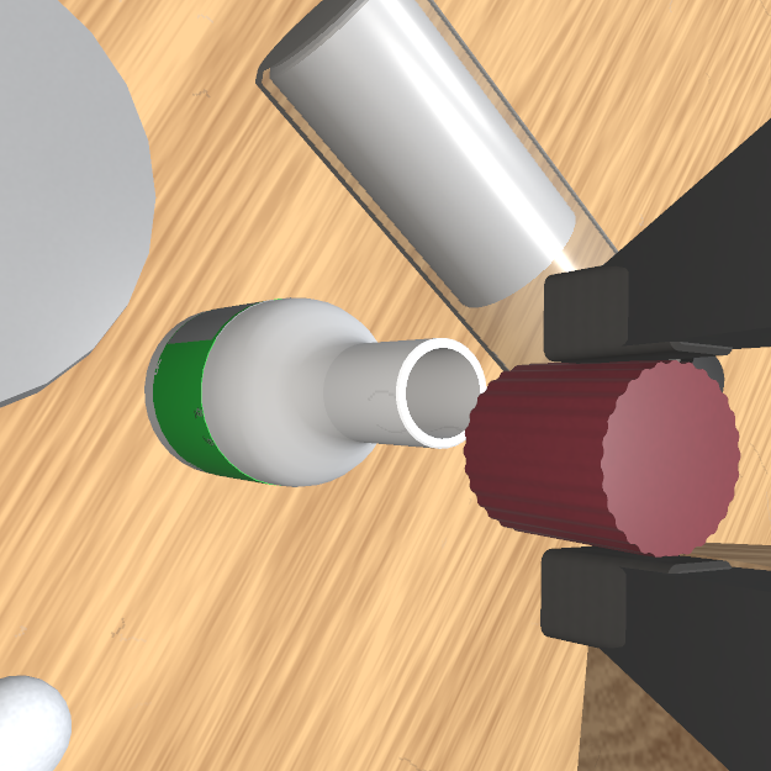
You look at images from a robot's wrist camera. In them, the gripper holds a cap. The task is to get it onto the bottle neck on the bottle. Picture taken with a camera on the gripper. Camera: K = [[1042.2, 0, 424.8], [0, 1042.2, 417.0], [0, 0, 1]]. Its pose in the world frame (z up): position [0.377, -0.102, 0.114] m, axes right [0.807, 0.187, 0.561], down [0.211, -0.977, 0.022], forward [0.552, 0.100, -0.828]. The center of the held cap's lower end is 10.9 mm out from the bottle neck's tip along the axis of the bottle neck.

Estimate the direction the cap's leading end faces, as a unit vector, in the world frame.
[0.01, 0.01, -1.00]
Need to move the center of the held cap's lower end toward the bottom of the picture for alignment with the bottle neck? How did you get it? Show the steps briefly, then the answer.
Leading end at (531, 447), bottle neck at (443, 393)
Gap along the axis ≈ 10.9 mm
Pushed straight on, it lands at (469, 443)
Its miss has a component of 48.9 px toward the bottom of the picture
Scale that way ≈ 8.9 px/mm
Offset = 48.9 / 8.9 = 5.5 mm
So: No
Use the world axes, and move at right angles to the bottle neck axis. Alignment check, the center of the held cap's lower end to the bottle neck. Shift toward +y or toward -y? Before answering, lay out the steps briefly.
Move toward the bottom of the picture ≈ -5.5 mm, along [0.18, -0.98, 0.00]
Move away from the viewer ≈ -3.9 mm, along [0.98, 0.18, 0.00]
y: -5.5 × -0.98 + -3.9 × 0.18 = 4.7 mm
So: +y
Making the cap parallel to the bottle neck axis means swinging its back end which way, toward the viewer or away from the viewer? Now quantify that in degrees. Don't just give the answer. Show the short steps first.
If it were straight, the cap would be seen about 40° from end-on
It's seen about 40° from end-on
Its back end leans 40 - 40 = 0°
So: 0 degrees
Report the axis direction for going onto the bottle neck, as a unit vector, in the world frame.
[0.00, 0.00, -1.00]
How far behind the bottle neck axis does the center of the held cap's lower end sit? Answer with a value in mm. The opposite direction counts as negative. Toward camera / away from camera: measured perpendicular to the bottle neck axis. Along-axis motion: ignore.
3.9
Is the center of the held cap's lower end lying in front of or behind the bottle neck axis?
Behind
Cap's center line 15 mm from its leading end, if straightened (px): (636, 455)
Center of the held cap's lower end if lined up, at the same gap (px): (504, 393)
